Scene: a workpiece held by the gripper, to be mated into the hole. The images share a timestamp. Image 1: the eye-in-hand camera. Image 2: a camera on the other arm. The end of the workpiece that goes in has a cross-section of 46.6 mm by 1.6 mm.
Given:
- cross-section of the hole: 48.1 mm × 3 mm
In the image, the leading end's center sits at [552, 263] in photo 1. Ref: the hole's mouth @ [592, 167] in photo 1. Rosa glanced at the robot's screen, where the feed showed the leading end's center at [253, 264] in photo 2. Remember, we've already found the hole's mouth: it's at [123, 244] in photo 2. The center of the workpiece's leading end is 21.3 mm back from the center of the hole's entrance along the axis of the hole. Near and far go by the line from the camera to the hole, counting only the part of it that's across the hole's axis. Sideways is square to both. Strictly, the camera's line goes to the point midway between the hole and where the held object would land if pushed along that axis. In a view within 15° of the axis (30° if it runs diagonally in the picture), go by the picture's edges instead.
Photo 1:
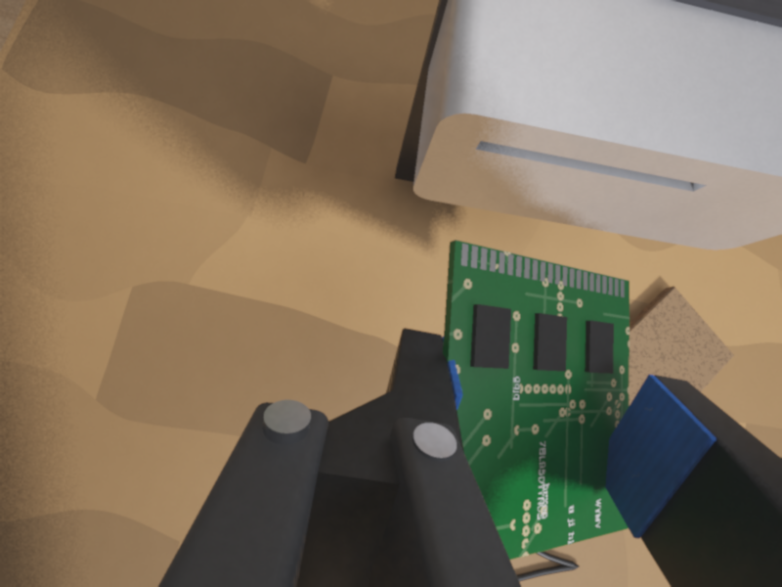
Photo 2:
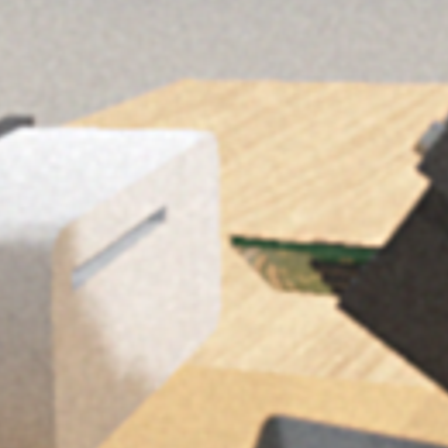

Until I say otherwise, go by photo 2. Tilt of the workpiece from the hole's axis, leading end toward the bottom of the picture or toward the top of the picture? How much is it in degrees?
3 deg up

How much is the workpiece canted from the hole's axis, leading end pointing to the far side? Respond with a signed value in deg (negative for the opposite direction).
-4

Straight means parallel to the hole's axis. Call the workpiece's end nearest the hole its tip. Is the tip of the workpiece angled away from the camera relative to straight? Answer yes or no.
no

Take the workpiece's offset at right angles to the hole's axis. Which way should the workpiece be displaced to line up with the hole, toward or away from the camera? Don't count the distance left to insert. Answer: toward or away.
away

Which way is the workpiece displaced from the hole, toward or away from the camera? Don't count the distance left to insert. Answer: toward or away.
toward

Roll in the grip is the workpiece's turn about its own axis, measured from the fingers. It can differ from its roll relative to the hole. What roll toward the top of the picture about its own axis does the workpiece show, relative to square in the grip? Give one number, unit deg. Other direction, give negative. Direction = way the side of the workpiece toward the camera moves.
22

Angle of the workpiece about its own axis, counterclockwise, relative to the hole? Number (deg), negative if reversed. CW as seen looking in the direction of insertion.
-21
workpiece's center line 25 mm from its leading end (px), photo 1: [547, 397]
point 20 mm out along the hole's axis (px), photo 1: [589, 262]
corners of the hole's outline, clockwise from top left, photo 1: [480, 140], [706, 185], [693, 191], [475, 149]
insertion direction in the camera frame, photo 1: [0.13, -0.97, 0.20]
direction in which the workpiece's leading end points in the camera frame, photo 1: [0.08, -0.99, 0.12]
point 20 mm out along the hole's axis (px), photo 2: [256, 250]
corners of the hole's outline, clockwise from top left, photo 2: [72, 270], [166, 203], [166, 221], [73, 291]
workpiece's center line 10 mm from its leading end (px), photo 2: [325, 272]
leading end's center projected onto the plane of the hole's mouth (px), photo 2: [108, 258]
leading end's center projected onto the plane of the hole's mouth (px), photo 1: [557, 161]

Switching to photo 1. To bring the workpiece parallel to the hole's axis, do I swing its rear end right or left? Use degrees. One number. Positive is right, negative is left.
-1

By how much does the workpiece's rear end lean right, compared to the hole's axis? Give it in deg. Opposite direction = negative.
1
